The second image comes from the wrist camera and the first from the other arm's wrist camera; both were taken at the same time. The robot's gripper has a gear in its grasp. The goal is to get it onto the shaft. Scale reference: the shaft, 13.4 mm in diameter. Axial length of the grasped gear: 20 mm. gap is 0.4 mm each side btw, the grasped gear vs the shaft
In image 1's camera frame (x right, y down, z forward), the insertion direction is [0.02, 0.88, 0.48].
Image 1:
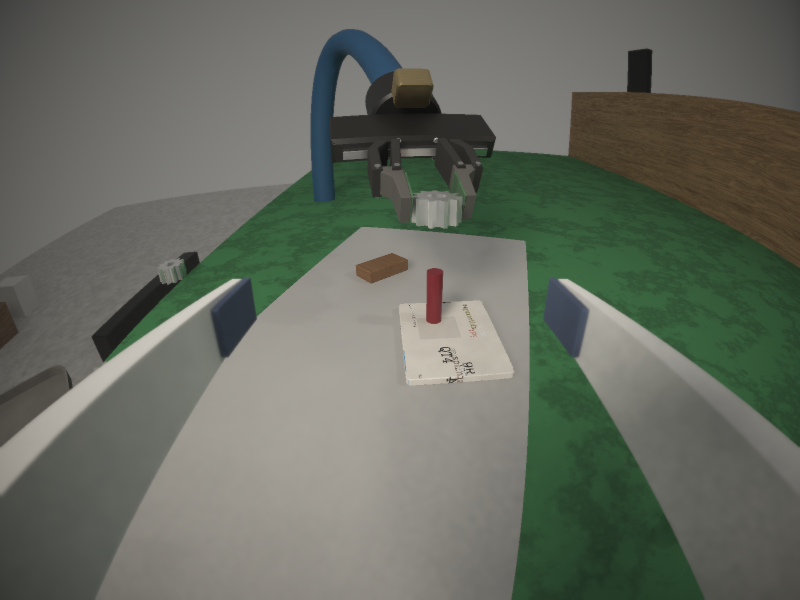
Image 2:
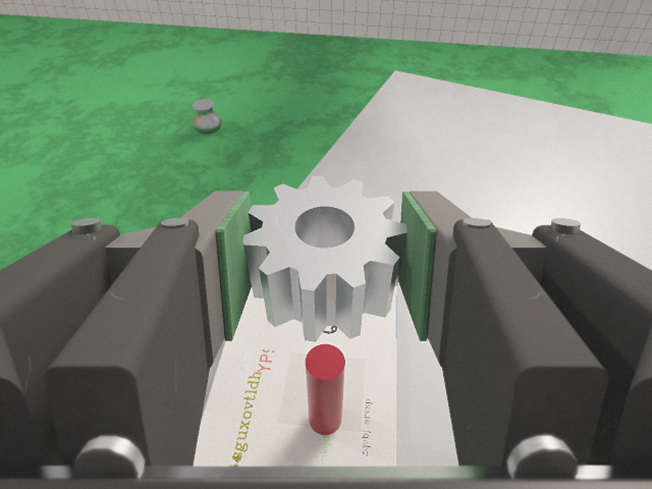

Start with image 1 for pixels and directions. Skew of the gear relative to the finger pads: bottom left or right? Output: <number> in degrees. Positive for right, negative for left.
0
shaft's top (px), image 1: (435,271)
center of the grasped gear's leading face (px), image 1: (436,220)
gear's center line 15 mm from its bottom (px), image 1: (436,201)
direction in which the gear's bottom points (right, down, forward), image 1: [0.02, 0.88, 0.48]
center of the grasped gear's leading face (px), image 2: (324,279)
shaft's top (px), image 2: (325,361)
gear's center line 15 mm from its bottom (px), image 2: (324,240)
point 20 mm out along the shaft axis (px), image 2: (325,327)
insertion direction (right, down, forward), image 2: [0.00, 0.69, 0.72]
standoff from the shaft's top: 42.3 mm
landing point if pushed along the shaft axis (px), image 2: (325,360)
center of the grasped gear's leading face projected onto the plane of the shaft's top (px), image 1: (435,271)
